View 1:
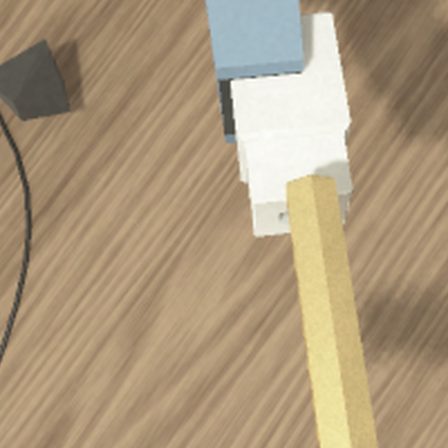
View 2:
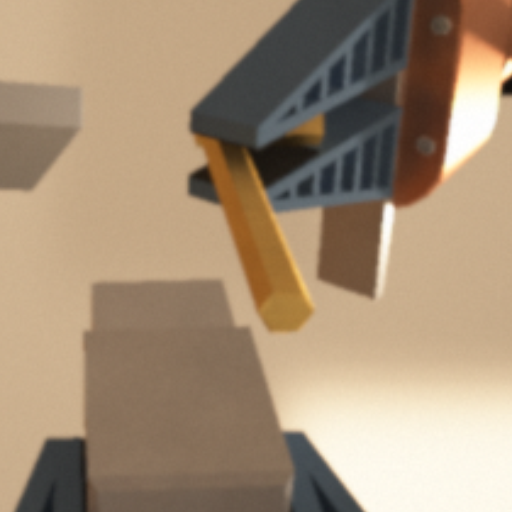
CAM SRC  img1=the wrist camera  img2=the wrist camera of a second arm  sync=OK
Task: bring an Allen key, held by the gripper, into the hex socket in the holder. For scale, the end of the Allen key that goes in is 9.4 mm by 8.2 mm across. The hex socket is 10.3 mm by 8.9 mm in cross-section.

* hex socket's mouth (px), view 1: (301,215)
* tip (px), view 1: (309,183)
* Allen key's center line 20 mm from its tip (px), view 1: (326,300)
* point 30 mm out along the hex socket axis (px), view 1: (323,373)
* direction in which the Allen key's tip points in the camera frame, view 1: [-0.12, -0.91, 0.40]
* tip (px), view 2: (287,314)
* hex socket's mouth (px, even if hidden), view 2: (155,328)
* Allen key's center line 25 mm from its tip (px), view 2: (254,228)
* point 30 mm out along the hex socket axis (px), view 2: (139,225)
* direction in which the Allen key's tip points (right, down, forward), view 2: [0.04, 0.40, -0.92]
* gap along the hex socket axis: 1.9 mm
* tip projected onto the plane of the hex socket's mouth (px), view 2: (289,321)
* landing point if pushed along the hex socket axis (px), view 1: (307,173)

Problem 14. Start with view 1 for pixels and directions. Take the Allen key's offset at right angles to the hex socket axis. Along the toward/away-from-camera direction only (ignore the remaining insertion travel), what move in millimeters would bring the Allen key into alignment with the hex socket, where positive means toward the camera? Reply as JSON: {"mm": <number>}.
{"mm": -21.1}

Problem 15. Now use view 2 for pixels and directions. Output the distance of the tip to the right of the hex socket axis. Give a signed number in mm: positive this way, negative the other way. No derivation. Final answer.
20.7

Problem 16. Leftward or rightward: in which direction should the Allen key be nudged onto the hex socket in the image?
Leftward
